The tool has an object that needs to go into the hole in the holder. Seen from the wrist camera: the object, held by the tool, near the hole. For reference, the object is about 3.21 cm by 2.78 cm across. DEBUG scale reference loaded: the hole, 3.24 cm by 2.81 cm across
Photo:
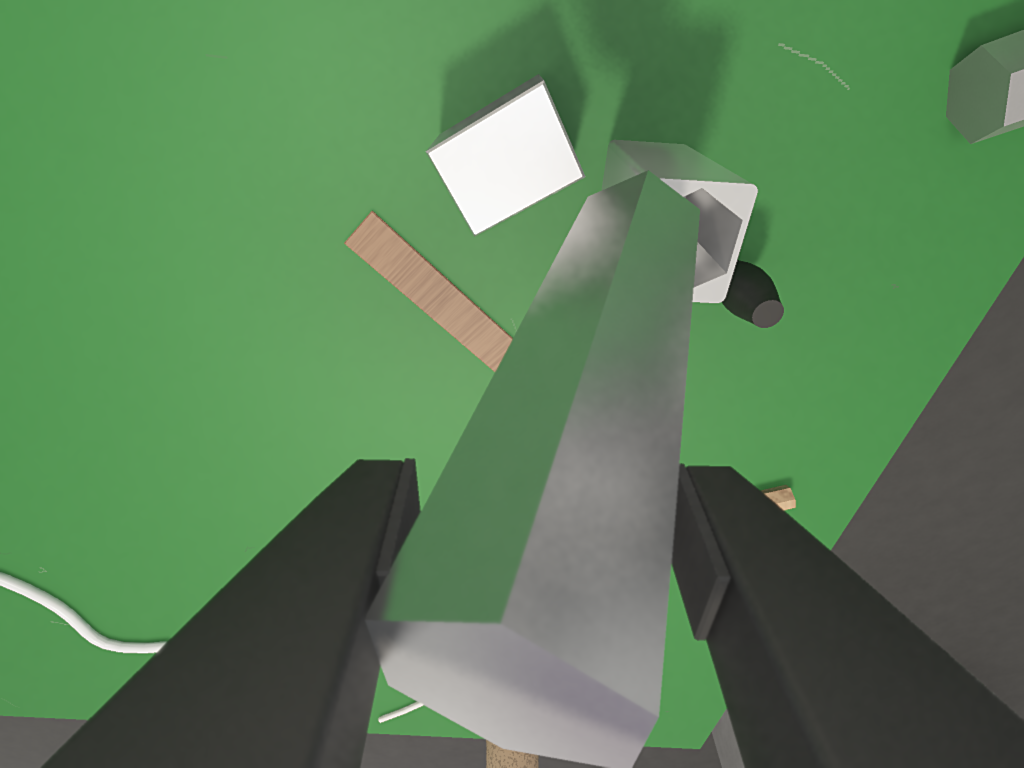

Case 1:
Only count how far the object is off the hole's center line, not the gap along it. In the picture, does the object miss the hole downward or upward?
It misses upward in the picture.
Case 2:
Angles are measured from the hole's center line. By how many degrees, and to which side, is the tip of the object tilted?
17° to the right
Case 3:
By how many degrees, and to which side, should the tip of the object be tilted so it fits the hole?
17° to the left
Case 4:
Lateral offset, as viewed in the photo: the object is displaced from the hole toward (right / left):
Left
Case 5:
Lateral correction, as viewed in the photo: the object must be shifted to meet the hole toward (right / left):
Right
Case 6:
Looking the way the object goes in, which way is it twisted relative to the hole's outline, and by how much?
Counterclockwise, 2°
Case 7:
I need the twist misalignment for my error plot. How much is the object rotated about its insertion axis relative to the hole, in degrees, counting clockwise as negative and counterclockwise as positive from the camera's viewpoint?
2°
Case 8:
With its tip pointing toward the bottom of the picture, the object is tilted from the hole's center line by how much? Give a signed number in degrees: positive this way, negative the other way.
-7
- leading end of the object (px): (637, 233)
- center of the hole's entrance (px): (688, 244)
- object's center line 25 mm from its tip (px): (624, 278)
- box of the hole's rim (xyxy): [637, 191, 740, 292]
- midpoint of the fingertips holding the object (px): (542, 490)
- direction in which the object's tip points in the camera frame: [0.29, -0.62, 0.73]
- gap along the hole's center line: 16.4 mm
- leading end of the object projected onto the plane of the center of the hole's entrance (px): (626, 215)
